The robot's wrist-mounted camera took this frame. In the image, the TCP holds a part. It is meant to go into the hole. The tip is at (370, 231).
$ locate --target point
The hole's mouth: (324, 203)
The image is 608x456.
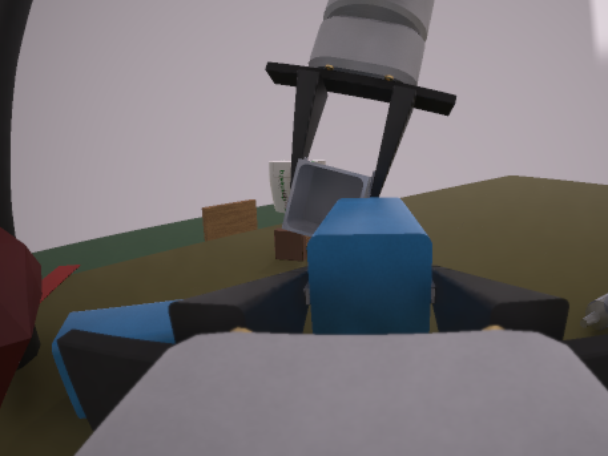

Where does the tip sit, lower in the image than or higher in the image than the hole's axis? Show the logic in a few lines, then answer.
Tip at (370, 231), hole at (324, 203)
Gap along the axis ≈ 2.3 mm
Pushed straight in, it lands at (370, 230)
Its miss has a component of 27.3 px down in the image
Scale that way ≈ 1.97 px/mm
Offset = 27.3 / 1.97 = 13.9 mm
Answer: Lower
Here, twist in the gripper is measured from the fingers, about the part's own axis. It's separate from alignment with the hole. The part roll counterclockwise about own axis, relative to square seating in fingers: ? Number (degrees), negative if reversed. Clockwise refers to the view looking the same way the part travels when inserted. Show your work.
Across its tip, its midline runs from (336, 231) to (403, 230)
Square in the fingers, that would run from (336, 231) to (403, 230)
So it's rolled about 0°
Answer: 0
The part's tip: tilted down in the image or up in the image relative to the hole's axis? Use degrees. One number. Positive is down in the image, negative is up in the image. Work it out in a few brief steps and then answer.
Tip at (370, 231)
50 mm back along its center line: (370, 258)
If it were straight, that would be at (360, 248)
The difference has a component of 9.5 px down in the image
At about 2.69 px/mm, that's 9.5 / 2.69 = 3.5 mm
Its rear end leans asin(3.5 / 50) = 4° that way, so its tip points up in the image
Answer: -4
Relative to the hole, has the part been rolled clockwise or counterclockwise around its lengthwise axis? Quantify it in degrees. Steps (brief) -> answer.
Across its tip, its midline runs from (336, 231) to (403, 230)
Matched to the hole, that would run from (337, 222) to (402, 239)
So it's rolled about 16° counterclockwise
Answer: Counterclockwise, 16 degrees
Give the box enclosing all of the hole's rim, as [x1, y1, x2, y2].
[285, 162, 365, 243]
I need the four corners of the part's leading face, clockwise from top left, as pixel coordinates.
(335, 198), (403, 197), (403, 262), (337, 263)
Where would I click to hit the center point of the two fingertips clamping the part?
(370, 272)
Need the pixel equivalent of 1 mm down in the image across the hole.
2.0
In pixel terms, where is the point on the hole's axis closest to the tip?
(323, 203)
